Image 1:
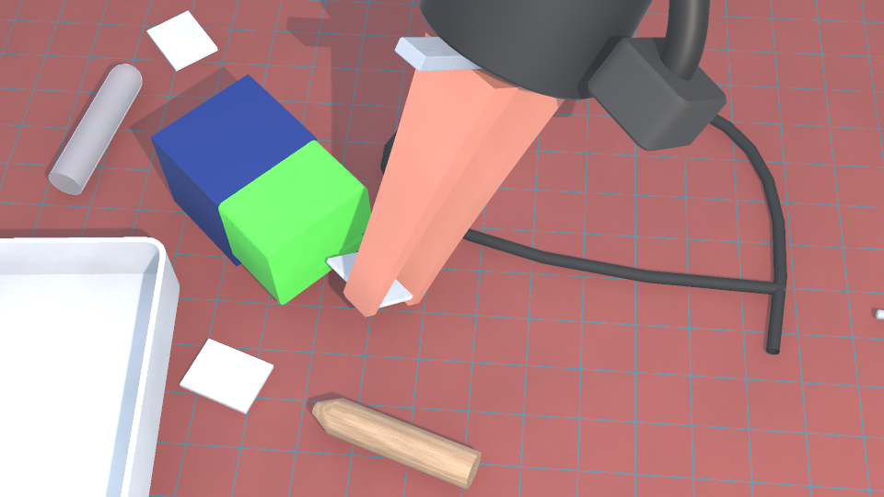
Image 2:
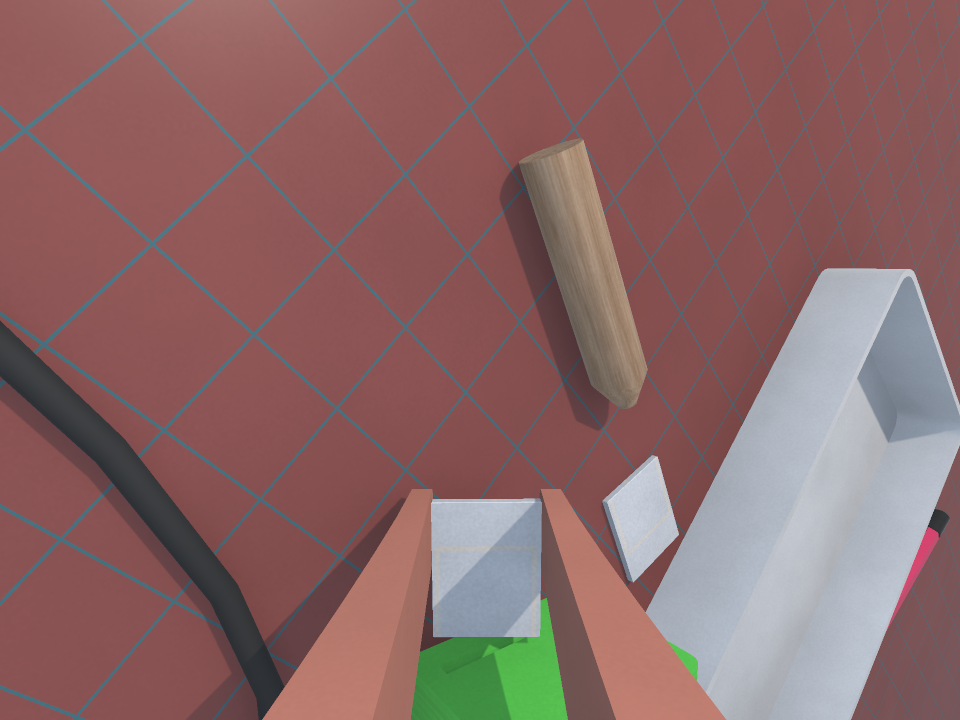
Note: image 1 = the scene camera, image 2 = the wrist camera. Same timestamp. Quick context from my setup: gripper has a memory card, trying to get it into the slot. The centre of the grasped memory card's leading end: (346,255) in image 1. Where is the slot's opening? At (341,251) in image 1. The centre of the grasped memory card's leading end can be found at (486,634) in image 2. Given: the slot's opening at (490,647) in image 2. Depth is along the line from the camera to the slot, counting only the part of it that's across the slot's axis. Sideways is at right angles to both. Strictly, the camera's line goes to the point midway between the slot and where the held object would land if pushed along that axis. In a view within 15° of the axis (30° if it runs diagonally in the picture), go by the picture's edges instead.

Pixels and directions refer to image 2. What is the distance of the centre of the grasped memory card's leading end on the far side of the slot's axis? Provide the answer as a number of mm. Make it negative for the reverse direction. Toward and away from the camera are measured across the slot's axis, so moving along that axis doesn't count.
0
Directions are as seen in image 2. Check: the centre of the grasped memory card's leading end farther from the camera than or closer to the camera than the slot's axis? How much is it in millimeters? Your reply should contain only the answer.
0 mm
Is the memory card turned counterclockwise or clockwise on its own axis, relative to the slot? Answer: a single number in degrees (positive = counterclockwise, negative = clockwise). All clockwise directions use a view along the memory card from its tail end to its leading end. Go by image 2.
-36
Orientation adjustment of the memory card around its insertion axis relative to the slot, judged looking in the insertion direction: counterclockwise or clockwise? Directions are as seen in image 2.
counterclockwise
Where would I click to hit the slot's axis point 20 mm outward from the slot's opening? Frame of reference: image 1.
(370,280)
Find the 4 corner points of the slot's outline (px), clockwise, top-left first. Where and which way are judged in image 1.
(317,265), (363,232), (364,236), (318,270)
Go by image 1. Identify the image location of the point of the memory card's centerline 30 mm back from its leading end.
(391,299)
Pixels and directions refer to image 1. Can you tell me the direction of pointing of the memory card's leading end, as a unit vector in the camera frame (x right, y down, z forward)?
[-0.66, -0.62, 0.43]
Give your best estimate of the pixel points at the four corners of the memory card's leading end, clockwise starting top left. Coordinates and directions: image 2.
(433,632), (539,632), (540,637), (433,637)
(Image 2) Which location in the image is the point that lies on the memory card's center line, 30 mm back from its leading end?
(486,509)
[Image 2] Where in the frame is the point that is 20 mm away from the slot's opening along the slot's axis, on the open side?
(489,565)
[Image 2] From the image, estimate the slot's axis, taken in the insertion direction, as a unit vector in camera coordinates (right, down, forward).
[0.00, 0.99, 0.16]
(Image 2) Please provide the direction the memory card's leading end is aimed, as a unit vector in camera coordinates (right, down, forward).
[0.00, 0.99, 0.16]
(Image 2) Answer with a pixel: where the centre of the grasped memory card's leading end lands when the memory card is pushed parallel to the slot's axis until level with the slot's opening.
(486,646)
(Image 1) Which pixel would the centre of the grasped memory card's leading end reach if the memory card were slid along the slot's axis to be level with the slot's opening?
(342,251)
